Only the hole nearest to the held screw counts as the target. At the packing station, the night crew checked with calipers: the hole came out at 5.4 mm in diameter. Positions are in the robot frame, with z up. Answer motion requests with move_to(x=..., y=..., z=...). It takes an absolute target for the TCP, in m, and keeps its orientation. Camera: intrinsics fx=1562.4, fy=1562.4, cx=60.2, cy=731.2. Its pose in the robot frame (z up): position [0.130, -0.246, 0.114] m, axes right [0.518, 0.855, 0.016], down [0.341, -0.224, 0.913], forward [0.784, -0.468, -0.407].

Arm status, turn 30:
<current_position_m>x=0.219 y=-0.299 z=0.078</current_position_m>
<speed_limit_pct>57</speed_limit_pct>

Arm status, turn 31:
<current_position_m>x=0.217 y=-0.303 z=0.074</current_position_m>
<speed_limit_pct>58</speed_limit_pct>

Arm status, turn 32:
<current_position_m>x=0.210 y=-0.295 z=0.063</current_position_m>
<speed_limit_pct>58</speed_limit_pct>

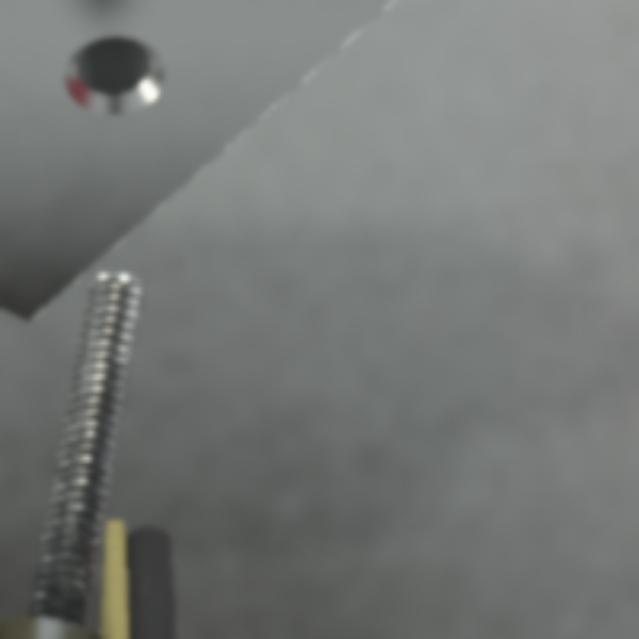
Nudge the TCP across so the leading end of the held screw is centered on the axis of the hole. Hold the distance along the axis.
move_to(x=0.205, y=-0.292, z=0.063)
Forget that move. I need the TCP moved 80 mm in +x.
move_to(x=0.290, y=-0.295, z=0.063)
